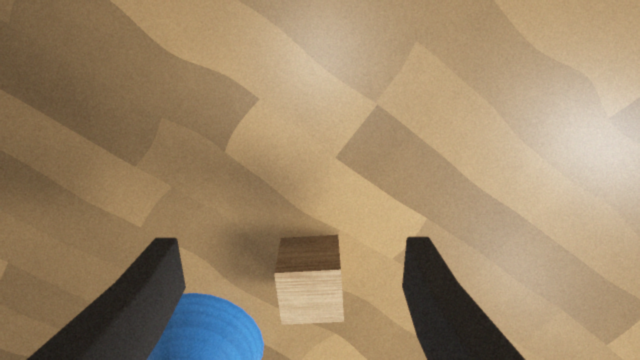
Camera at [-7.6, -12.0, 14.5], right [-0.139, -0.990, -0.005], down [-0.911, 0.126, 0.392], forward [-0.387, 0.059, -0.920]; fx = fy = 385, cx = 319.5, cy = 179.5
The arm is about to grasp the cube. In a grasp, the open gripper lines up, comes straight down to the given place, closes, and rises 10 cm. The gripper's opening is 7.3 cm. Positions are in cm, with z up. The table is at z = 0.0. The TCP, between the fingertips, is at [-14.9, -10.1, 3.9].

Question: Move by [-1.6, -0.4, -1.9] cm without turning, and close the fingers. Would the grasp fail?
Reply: No
